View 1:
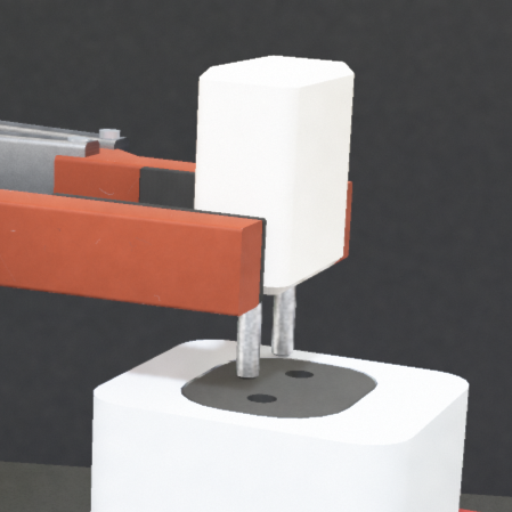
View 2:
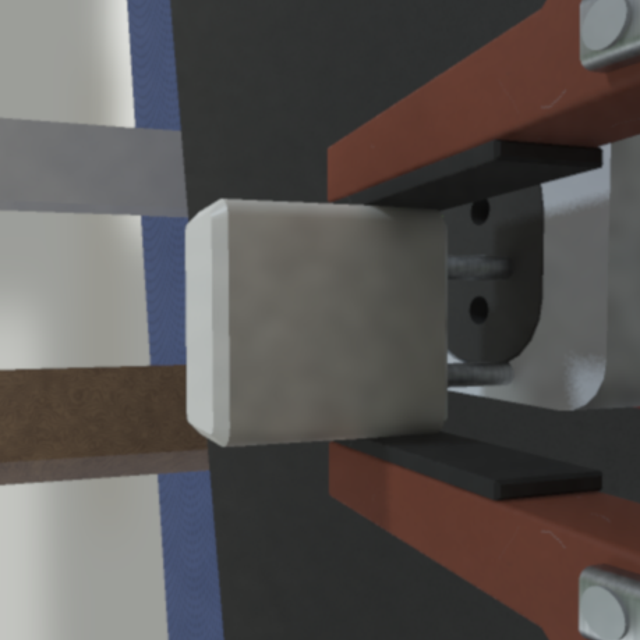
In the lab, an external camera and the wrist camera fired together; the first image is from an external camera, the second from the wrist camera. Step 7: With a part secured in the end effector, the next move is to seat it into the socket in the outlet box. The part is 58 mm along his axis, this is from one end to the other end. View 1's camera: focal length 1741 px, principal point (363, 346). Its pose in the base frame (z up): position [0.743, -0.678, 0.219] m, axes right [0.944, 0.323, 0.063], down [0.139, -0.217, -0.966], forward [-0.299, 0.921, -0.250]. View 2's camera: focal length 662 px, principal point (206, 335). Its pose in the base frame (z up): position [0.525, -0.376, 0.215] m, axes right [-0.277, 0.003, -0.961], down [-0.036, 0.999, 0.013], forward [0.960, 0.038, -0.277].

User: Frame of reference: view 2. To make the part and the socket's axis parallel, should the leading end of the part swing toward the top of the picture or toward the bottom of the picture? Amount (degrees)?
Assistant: 0°

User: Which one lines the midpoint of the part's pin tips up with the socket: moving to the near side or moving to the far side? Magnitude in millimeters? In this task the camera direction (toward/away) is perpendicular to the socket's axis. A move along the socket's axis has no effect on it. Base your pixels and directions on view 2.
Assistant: far side, 8.3 mm

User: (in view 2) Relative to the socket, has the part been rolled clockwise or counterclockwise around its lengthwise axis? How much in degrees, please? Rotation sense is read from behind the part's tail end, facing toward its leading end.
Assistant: counterclockwise, 1°

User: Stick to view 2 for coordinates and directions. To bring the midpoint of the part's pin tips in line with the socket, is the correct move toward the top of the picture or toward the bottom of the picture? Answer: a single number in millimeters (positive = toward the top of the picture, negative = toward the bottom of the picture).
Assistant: 11.2

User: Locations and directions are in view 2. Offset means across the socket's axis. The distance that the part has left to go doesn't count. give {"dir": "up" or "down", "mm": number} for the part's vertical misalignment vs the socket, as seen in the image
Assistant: {"dir": "down", "mm": 11.2}
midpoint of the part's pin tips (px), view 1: (265, 365)
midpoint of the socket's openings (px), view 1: (281, 386)
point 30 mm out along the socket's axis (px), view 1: (289, 228)
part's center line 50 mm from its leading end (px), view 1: (278, 107)
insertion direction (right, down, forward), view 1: [-0.06, 0.97, 0.25]
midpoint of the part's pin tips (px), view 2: (507, 320)
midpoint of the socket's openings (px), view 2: (479, 260)
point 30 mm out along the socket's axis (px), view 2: (337, 257)
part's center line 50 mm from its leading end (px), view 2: (245, 323)
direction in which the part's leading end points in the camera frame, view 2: [0.96, -0.01, 0.28]
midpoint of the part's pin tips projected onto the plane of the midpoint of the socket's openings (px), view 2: (508, 320)
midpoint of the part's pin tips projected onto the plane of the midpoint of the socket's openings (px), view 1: (264, 366)

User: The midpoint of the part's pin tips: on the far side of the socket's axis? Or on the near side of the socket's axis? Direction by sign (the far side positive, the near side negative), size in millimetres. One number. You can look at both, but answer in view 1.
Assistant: 13.5

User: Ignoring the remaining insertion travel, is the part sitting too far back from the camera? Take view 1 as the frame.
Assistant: Yes.

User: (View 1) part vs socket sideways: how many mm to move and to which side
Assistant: 3.3 mm, right

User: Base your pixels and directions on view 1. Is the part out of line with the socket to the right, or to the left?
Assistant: left
